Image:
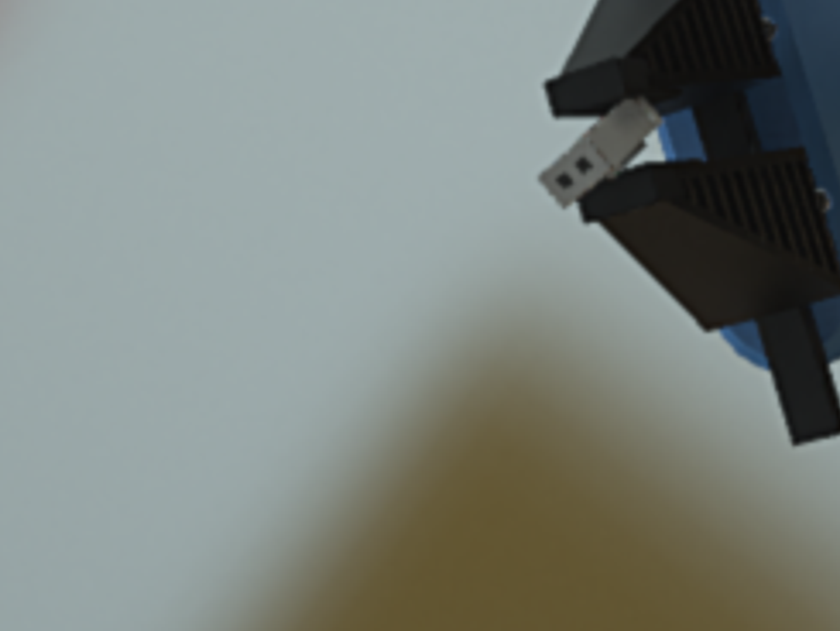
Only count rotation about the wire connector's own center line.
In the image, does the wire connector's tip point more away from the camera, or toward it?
Toward
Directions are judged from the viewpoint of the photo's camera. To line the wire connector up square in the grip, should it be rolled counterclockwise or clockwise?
Clockwise
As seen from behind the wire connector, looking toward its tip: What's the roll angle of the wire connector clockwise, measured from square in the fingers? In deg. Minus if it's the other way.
20
